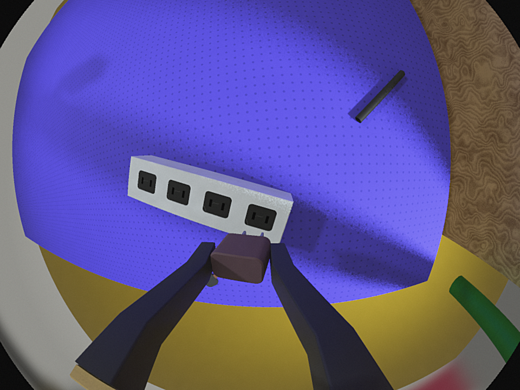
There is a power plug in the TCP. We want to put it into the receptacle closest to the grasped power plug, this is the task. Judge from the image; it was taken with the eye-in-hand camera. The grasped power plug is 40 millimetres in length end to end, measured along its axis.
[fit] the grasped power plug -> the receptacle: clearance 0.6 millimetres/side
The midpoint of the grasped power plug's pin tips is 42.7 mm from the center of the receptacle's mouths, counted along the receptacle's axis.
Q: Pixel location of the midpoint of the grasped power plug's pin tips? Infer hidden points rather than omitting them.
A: (253, 235)
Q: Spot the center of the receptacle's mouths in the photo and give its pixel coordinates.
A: (260, 217)
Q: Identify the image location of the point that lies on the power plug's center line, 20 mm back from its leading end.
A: (246, 249)
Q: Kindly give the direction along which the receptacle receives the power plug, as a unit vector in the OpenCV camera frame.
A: [0.10, -0.20, 0.97]
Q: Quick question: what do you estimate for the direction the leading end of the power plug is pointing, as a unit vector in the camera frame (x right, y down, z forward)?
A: [0.21, -0.25, 0.94]
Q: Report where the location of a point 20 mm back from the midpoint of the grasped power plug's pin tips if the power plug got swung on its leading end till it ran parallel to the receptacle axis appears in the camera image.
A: (249, 248)
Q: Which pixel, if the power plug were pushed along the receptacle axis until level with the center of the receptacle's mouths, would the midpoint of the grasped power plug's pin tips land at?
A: (260, 216)
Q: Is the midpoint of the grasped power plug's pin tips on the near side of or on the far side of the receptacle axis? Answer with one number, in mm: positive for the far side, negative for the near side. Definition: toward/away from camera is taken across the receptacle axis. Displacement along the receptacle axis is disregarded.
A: -1
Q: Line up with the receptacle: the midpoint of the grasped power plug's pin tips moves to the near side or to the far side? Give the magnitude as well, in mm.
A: 1 mm to the far side
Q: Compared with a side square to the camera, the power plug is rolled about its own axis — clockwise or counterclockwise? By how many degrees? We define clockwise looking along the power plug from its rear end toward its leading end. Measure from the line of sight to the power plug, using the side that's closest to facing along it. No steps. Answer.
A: 25° counterclockwise
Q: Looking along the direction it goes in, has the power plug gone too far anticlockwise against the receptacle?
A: Yes
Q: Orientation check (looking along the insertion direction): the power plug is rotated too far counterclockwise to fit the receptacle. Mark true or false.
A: True
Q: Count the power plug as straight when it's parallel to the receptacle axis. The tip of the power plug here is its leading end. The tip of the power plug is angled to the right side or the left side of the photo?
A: It is angled to the right side.
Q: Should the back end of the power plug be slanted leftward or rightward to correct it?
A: It should be slanted rightward.
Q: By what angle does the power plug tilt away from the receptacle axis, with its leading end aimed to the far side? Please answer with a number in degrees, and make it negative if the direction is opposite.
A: -5
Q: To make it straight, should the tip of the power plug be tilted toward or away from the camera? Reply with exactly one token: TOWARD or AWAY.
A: AWAY
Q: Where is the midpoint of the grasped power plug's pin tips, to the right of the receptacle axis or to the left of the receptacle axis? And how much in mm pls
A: 1 mm left
